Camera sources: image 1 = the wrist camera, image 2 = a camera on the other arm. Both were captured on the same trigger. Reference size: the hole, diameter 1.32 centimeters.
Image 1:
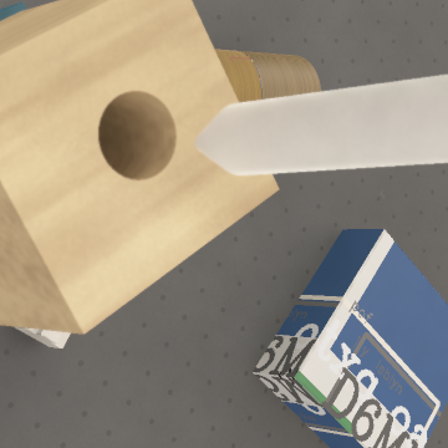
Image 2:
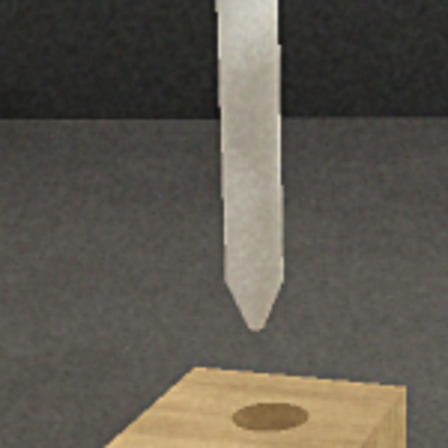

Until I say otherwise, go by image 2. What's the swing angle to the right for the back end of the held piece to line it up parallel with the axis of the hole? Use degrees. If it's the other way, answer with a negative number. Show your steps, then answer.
Leading end at (256, 327)
50 mm back along its center line: (248, 35)
If it were straight, that would be at (248, 35)
The difference has a component of 0.0 px to the left
At about 6.35 px/mm, that's 0.0 / 6.35 = 0.0 mm
Its back end leans asin(0.0 / 50) = 0° that way
Answer: 0
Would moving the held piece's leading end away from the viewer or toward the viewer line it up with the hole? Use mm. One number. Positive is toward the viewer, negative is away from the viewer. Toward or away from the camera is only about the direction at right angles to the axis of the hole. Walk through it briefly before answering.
Image 2: leading end at (256, 327), hole at (270, 416)
Image 1: leading end at (202, 143), hole at (138, 135)
Let g be the gap along the axis, d the offset away from image 2's camera, and s the offset to the right in image 2
s ≈ -2.1 mm
In image 2 it looks 15.3 mm out along the axis: 0.92 g + 0.38 d = 15.3
In image 1 it looks 8.3 mm out along the axis: 0.53 g - 0.57 d + 0.62 s = 8.3
Solving: g = 17.0 mm, d = -1.0 mm
Answer: -1.0
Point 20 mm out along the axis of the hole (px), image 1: (219, 126)
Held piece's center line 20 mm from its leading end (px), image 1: (296, 133)
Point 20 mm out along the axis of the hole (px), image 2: (267, 308)
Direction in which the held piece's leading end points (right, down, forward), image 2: [-0.04, 0.95, 0.30]
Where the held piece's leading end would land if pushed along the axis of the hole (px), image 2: (258, 419)
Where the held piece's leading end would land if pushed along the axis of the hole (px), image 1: (134, 149)
